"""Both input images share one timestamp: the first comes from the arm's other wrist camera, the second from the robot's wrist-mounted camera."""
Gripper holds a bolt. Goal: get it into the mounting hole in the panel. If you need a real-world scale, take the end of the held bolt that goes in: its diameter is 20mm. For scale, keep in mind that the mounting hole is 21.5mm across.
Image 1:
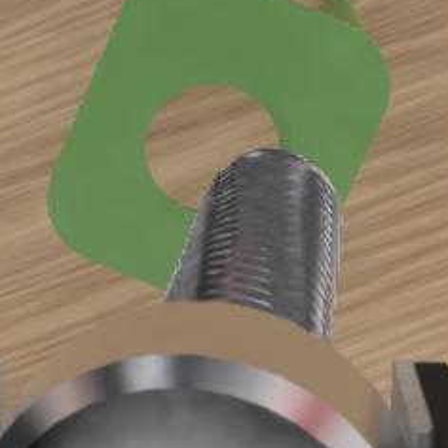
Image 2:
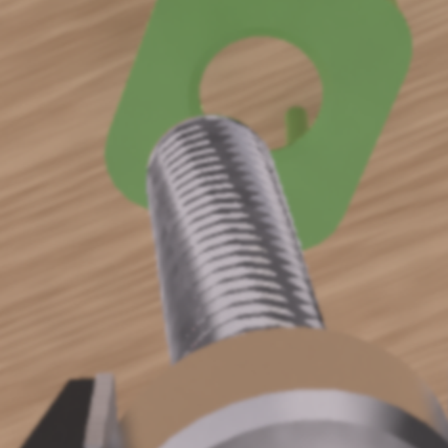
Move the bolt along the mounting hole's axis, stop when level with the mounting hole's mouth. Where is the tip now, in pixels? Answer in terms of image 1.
(263, 150)
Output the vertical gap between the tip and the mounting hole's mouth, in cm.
3.2 cm
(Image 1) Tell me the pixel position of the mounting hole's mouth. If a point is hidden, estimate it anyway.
(212, 151)
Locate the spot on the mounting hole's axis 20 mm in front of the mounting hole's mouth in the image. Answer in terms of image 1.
(213, 190)
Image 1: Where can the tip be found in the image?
(272, 214)
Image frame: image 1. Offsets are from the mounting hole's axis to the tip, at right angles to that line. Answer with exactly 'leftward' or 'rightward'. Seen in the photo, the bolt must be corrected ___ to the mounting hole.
leftward
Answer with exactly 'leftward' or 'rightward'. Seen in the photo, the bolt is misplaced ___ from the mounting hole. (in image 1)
rightward
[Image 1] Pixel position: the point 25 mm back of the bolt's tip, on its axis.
(257, 276)
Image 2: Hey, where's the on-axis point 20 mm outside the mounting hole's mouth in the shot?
(261, 141)
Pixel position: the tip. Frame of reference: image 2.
(209, 171)
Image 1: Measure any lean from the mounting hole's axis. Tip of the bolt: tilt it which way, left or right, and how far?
6.7° to the left
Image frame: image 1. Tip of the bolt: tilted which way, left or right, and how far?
6.7° to the right
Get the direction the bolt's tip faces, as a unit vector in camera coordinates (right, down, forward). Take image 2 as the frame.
[-0.15, -0.41, 0.90]
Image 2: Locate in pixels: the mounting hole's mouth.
(261, 97)
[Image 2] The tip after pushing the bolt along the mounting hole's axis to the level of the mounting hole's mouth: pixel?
(214, 99)
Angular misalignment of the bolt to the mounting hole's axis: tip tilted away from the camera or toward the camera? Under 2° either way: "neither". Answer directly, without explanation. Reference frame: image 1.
neither
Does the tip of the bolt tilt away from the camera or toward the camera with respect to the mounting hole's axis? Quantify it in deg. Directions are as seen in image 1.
away, 1.2°
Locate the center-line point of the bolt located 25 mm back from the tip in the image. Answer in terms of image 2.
(225, 242)
